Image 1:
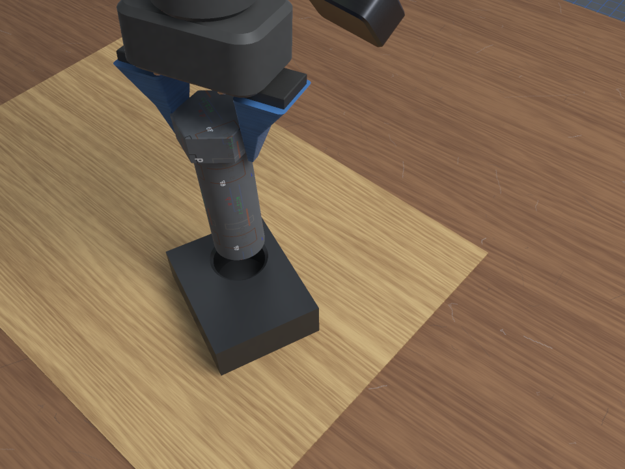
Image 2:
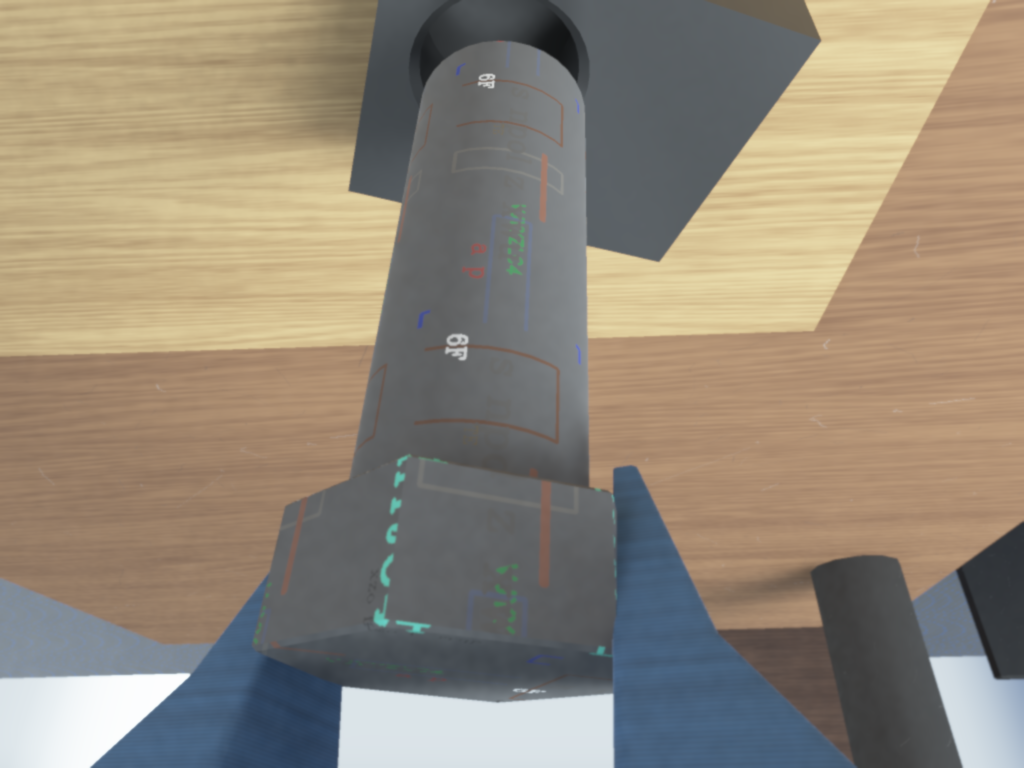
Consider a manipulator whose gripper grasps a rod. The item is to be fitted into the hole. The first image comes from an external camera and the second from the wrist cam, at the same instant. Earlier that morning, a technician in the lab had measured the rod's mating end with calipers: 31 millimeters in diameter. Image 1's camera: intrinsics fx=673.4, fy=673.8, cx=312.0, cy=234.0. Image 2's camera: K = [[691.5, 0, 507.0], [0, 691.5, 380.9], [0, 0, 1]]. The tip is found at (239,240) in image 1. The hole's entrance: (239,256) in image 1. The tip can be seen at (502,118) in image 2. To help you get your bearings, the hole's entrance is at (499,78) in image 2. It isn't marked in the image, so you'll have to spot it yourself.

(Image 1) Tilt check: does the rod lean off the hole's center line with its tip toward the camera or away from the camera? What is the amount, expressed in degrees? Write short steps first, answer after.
If it were straight, the rod would be seen about 39° from end-on
It's seen about 42° from end-on
Its back end leans 42 - 39 = 3° away from the camera, so its tip points toward the camera
Answer: 3° toward

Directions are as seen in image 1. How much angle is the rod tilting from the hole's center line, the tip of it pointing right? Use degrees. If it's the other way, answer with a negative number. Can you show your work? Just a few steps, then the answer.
Tip at (239,240)
50 mm back along its center line: (227,181)
If it were straight, that would be at (230,183)
The difference has a component of 2.9 px left
At about 1.82 px/mm, that's 2.9 / 1.82 = 1.6 mm
Its back end leans asin(1.6 / 50) = 2° that way, so its tip points right
Answer: 2

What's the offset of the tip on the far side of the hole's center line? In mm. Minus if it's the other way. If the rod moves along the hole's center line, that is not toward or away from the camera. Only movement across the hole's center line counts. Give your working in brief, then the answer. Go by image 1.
Image 1: tip at (239,240), hole at (239,256)
Image 2: tip at (502,118), hole at (499,78)
Let g be the gap along the axis, d the offset away from image 1's camera, and s the offset to the right in image 1
s ≈ 2.0 mm
In image 1 it looks 9.8 mm out along the axis: 0.62 g + 0.79 d = 9.8
In image 2 it looks 7.0 mm out along the axis: 0.56 g - 0.45 d - 0.7 s = 7.0
Solving: g = 15.3 mm, d = 0.4 mm
Answer: 0.4

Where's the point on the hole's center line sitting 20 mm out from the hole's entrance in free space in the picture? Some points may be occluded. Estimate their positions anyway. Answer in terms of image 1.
(235,236)

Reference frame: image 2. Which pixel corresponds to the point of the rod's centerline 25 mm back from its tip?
(494,212)

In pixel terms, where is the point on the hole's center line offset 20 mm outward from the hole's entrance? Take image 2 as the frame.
(498,142)

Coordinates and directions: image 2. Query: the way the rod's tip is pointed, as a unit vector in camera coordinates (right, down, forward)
[0.05, -0.84, 0.54]

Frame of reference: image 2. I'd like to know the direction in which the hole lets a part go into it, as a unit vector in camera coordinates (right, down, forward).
[0.00, -0.84, 0.54]

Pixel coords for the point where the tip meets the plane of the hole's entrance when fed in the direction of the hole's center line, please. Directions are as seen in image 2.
(502,69)

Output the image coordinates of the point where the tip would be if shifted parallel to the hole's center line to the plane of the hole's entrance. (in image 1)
(242,255)
